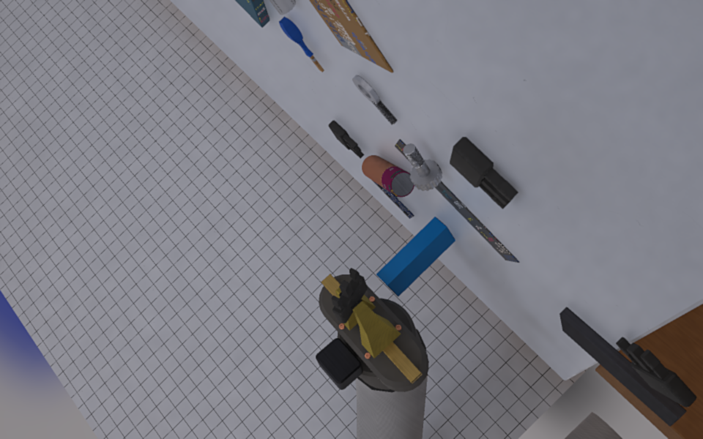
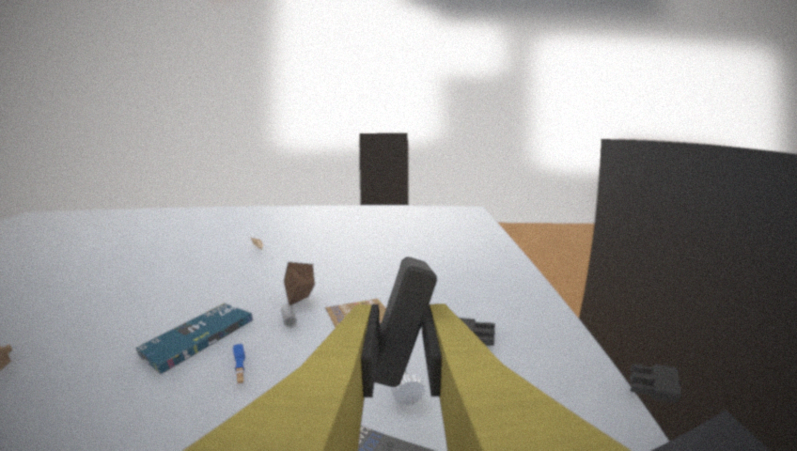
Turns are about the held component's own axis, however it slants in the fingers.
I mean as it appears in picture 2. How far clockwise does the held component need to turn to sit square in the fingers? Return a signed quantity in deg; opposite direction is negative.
-18.5
